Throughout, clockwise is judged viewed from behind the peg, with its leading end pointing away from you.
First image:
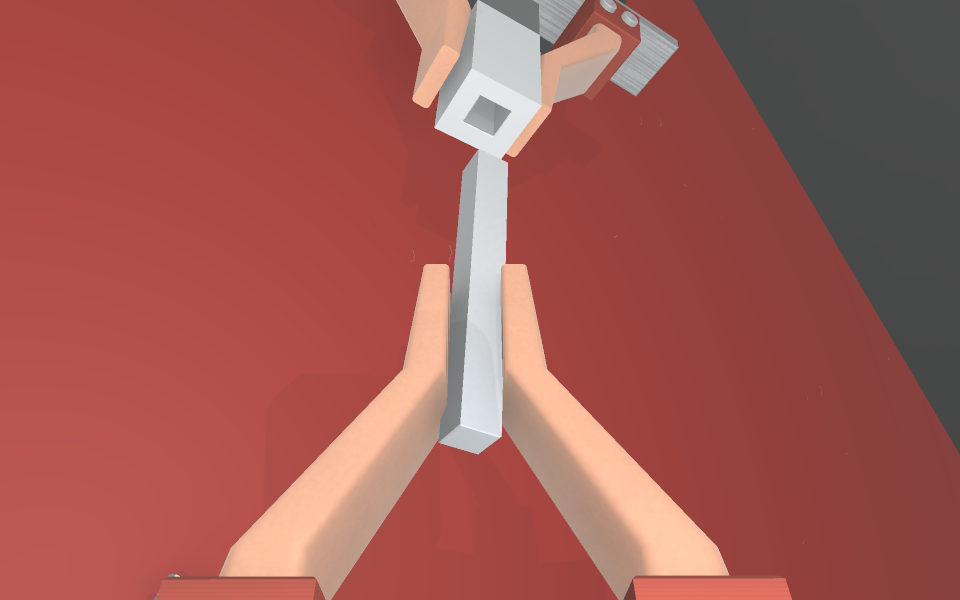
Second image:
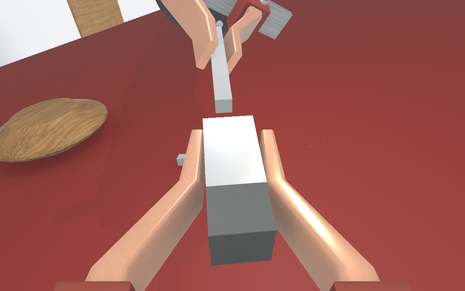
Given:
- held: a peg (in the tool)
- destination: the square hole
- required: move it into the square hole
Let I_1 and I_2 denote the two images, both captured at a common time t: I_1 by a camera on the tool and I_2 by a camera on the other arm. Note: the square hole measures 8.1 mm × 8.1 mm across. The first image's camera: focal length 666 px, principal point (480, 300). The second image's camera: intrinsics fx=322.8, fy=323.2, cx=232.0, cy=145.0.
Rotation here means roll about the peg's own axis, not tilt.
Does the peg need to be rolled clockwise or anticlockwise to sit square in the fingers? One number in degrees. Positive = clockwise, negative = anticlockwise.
-29.2
